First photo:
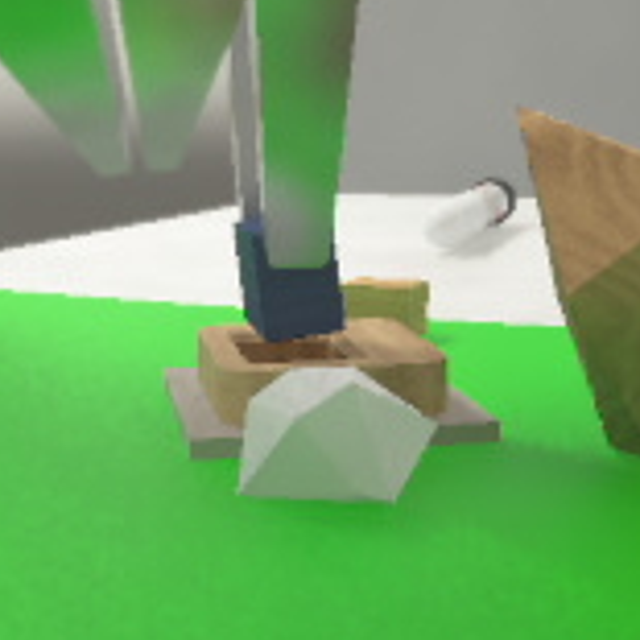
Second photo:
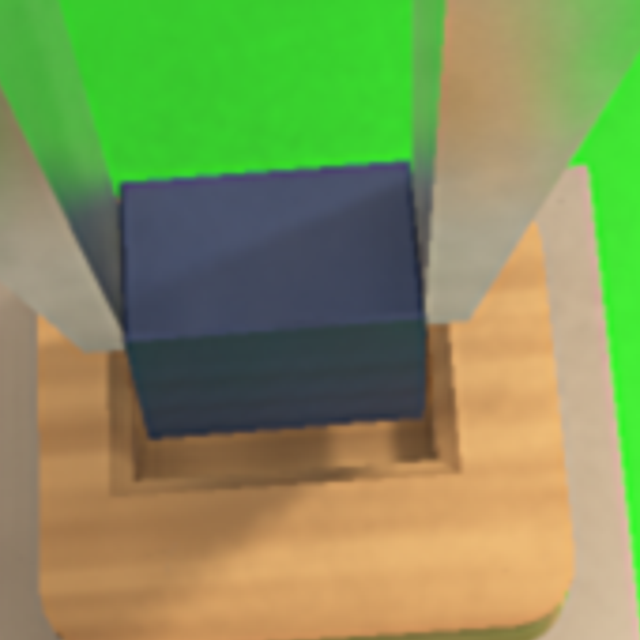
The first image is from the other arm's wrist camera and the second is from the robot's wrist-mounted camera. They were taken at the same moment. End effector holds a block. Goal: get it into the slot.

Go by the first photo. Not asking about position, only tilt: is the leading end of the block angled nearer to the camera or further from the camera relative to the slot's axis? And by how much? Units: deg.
further, 0.6°
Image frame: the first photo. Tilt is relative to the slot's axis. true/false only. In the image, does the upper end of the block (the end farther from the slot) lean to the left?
true
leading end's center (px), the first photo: (293, 327)
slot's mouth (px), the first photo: (294, 345)
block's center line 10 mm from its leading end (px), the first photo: (287, 278)
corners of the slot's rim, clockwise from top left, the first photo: (236, 334), (328, 330), (357, 356), (256, 361)
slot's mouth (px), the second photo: (279, 368)
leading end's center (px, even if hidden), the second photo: (281, 356)
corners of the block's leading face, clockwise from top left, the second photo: (149, 297), (404, 277), (418, 416), (154, 437)
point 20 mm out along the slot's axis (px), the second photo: (267, 293)
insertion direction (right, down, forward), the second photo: [0.02, 0.36, 0.93]
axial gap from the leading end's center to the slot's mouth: 0.36 cm
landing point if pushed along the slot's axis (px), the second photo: (283, 368)
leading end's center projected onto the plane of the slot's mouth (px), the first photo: (294, 344)
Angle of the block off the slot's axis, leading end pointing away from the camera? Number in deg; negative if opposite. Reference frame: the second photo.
-6.5
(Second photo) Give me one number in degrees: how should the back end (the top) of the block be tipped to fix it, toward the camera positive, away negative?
+6.5°
